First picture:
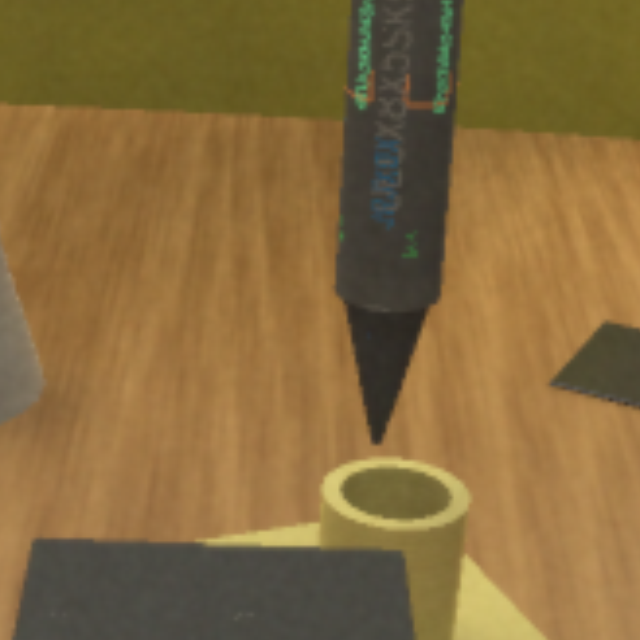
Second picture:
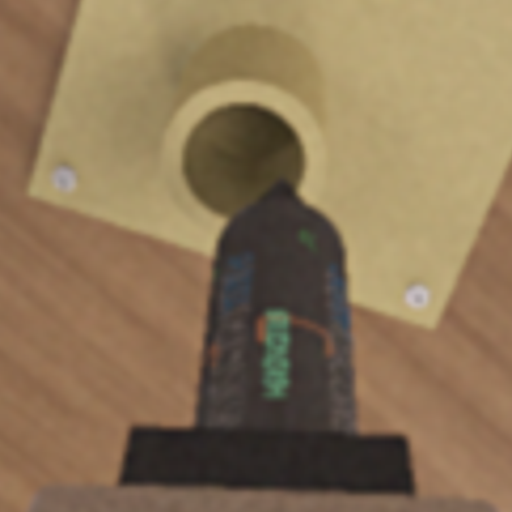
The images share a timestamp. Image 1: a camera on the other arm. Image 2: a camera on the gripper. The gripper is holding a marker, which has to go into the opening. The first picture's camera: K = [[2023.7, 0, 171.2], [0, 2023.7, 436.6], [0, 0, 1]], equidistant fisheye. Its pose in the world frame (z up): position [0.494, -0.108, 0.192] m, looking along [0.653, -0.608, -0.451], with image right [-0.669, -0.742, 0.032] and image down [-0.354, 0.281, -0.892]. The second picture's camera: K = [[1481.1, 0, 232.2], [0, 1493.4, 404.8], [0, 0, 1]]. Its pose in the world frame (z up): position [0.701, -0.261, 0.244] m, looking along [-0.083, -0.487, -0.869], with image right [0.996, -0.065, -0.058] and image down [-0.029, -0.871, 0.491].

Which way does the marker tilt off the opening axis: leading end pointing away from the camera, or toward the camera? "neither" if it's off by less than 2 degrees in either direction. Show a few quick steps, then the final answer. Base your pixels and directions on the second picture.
If it were straight, the marker would be seen about 21° from end-on
It's seen about 21° from end-on
Its tail end leans 21 - 21 = 0°
Answer: neither

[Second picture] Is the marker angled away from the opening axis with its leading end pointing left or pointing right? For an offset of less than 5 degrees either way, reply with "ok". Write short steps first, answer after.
Leading end at (282, 182)
50 mm back along its center line: (277, 342)
If it were straight, that would be at (269, 339)
The difference has a component of 8.8 px right
At about 8.58 px/mm, that's 8.8 / 8.58 = 1.0 mm
Its tail end leans asin(1.0 / 50) = 1° that way, so its leading end points left
Answer: ok

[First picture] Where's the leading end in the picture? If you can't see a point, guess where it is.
(376, 442)

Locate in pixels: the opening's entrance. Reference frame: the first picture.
(396, 492)

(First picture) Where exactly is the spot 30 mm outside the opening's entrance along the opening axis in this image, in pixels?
(411, 328)

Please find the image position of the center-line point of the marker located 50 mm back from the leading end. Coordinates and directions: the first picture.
(397, 157)

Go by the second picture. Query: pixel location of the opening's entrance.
(243, 163)

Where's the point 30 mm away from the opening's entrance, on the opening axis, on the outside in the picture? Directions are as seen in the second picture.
(232, 243)

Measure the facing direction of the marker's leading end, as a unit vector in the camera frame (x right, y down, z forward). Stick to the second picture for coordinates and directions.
[0.04, -0.50, 0.87]

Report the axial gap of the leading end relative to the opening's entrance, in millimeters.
6.9 mm

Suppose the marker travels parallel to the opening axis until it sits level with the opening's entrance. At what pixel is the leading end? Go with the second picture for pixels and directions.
(283, 165)

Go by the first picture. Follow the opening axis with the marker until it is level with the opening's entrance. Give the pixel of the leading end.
(373, 478)
